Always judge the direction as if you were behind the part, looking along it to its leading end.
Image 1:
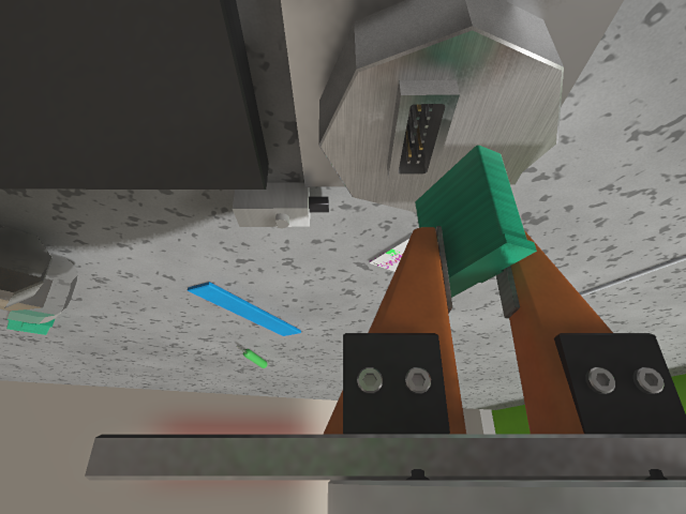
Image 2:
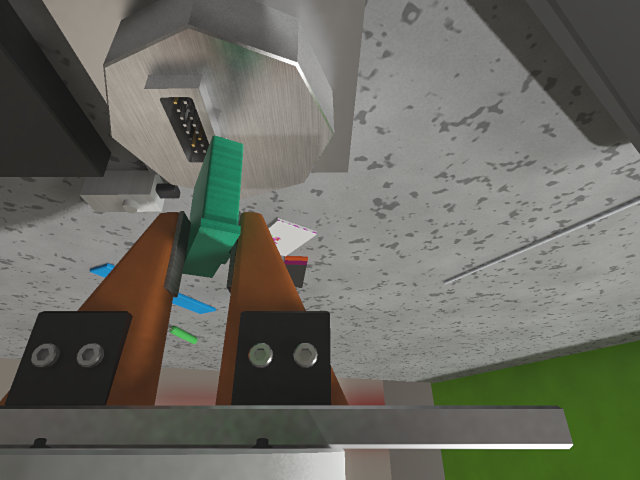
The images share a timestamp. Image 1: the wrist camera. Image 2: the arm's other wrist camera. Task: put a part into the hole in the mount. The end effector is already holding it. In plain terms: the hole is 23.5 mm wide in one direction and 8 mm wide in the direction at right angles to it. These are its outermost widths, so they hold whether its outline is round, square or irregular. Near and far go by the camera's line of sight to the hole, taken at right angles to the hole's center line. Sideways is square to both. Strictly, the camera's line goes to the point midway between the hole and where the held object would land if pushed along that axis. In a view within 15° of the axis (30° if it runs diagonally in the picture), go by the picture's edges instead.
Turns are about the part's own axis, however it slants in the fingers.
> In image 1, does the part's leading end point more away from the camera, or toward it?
away
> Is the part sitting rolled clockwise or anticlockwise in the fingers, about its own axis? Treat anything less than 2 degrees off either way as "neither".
clockwise
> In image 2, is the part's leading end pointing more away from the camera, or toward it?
away
